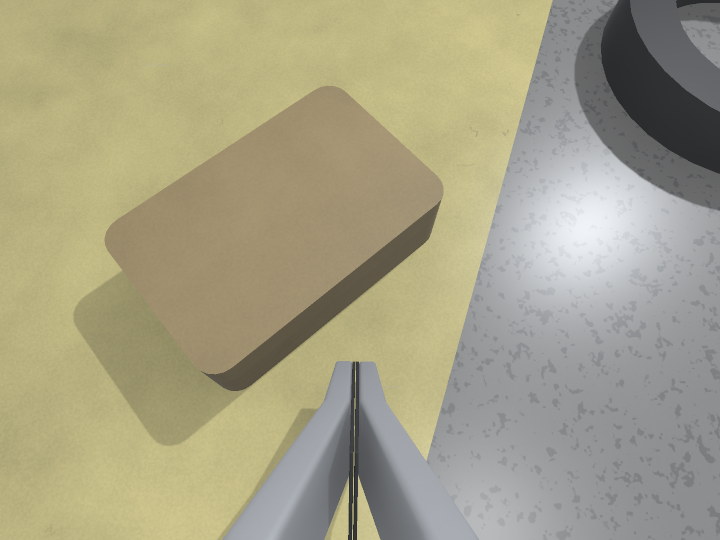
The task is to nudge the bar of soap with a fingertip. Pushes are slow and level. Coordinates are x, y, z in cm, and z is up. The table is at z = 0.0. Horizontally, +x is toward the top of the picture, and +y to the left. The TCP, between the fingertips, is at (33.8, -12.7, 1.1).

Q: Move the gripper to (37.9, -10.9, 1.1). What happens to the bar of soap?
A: It slides along with almost no turn.

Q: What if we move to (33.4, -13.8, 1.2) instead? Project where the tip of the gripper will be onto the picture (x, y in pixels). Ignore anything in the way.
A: (393, 411)

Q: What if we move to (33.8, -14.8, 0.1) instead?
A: (422, 401)
